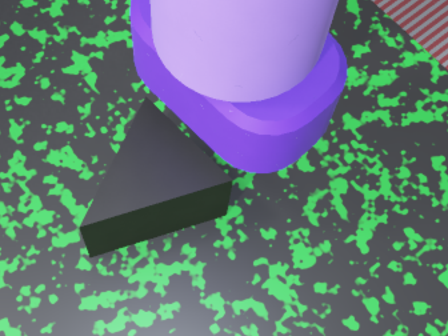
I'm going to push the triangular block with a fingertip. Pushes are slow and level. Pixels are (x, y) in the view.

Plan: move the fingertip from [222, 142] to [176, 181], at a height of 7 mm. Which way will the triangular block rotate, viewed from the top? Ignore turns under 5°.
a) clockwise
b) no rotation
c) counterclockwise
b
